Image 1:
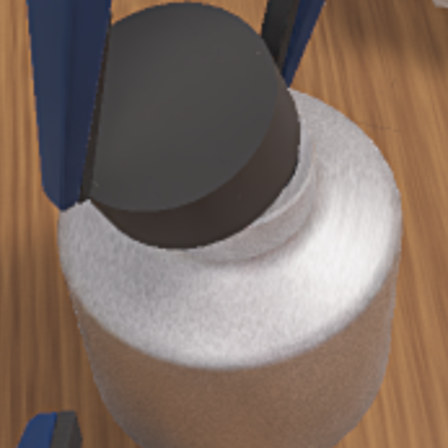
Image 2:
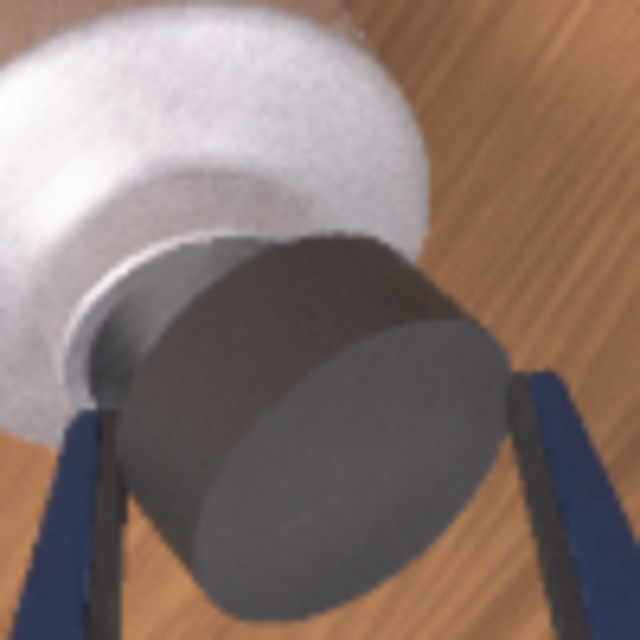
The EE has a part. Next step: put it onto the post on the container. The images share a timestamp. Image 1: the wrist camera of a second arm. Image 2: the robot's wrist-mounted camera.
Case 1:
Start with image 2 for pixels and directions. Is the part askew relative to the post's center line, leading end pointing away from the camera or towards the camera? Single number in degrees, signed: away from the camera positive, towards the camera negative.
-6
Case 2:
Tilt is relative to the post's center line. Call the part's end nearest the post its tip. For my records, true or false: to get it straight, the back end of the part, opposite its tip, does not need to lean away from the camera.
True
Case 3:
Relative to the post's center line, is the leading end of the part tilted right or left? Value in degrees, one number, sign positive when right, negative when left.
-15
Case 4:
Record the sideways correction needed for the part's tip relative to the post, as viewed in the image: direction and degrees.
Right, 15°
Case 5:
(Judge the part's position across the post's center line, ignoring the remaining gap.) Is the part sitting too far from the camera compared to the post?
Yes
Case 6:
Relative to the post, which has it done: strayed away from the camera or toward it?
away
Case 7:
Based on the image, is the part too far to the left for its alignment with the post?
No
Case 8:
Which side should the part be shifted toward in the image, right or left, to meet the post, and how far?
Left, 4.9 mm
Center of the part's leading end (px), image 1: (192, 146)
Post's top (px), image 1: (224, 151)
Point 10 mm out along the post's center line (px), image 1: (221, 114)
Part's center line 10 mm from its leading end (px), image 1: (172, 117)
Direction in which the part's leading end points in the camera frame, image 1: [0.26, 0.46, 0.85]
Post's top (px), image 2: (209, 356)
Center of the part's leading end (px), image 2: (275, 386)
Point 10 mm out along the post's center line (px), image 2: (235, 423)
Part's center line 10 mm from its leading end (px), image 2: (333, 448)
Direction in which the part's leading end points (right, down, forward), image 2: [-0.50, -0.45, 0.74]
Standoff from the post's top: 5.1 mm
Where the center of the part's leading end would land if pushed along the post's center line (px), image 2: (261, 353)
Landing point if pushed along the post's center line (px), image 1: (195, 165)
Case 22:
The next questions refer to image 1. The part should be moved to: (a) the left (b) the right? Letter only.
b
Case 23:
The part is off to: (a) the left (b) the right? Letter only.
a
